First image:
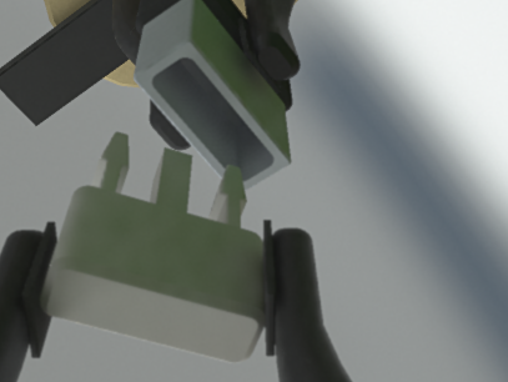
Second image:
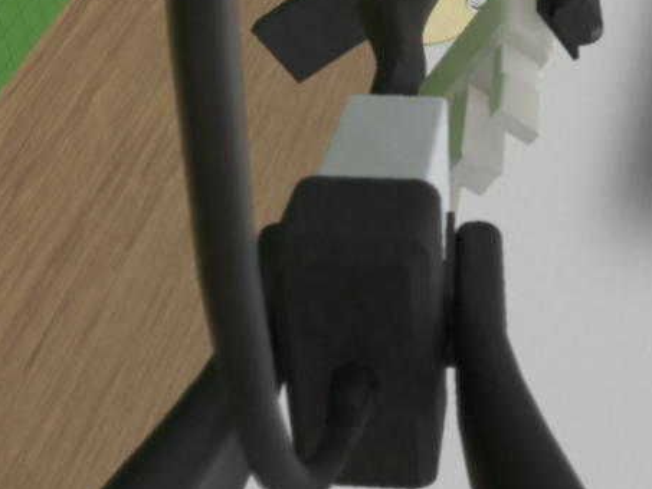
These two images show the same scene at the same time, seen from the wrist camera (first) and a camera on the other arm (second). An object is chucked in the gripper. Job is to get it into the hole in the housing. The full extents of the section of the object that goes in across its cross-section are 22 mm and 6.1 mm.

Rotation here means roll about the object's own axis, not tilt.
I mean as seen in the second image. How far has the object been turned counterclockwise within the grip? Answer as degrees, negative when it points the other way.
19.4
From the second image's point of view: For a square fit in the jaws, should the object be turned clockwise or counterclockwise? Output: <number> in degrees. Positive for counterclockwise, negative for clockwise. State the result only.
-19.4
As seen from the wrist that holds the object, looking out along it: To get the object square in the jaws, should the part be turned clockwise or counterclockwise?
counterclockwise
